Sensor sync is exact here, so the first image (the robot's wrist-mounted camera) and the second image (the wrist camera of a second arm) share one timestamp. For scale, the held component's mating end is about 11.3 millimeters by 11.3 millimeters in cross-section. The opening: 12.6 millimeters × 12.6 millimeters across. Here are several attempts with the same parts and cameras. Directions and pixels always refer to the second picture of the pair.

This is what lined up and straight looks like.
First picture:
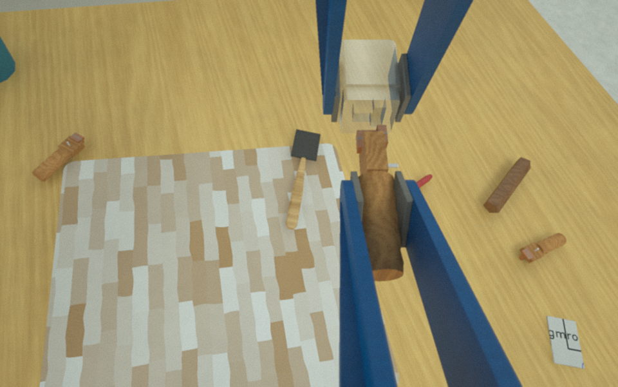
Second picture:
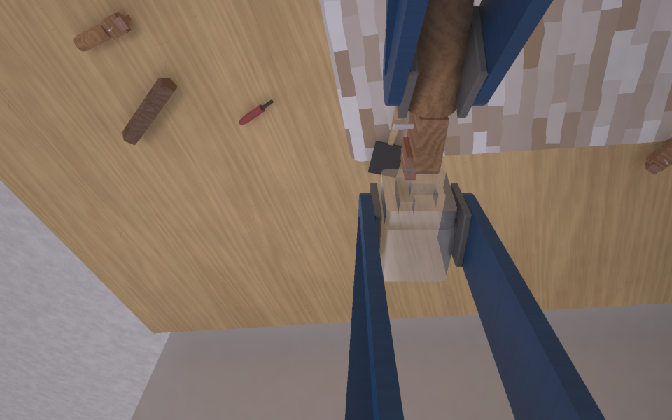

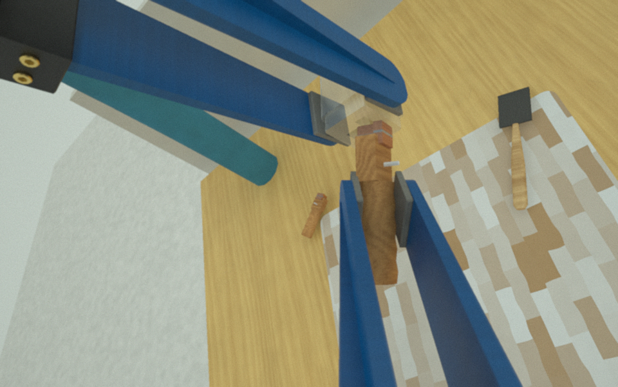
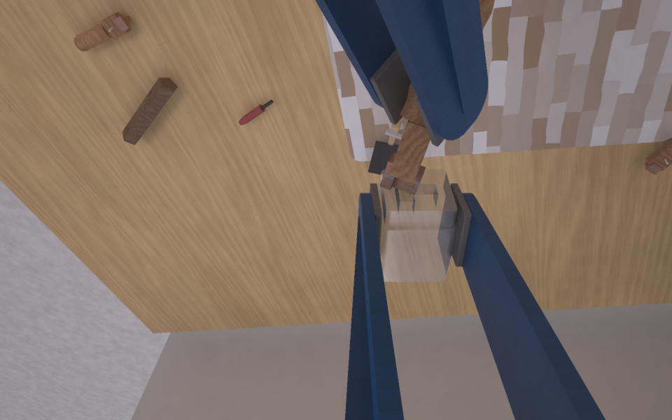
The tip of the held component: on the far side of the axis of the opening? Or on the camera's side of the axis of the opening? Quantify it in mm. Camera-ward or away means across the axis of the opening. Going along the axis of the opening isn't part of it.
camera's side, 3 mm
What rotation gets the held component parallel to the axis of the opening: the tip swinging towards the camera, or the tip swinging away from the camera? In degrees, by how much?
away, 17.6 deg
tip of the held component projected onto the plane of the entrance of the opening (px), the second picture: (398, 192)

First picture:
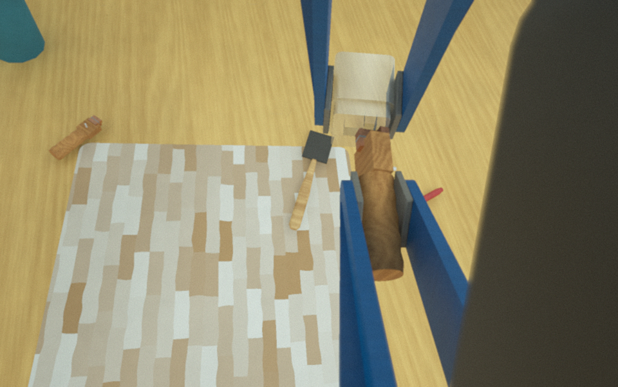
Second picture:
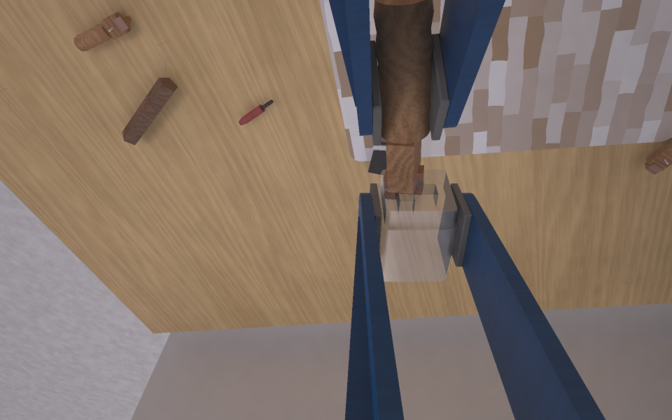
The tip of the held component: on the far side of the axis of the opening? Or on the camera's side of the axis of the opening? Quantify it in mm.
camera's side, 2 mm
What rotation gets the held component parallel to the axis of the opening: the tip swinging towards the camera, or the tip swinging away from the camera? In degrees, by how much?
towards, 1.7 deg
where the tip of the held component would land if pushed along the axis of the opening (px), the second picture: (404, 191)
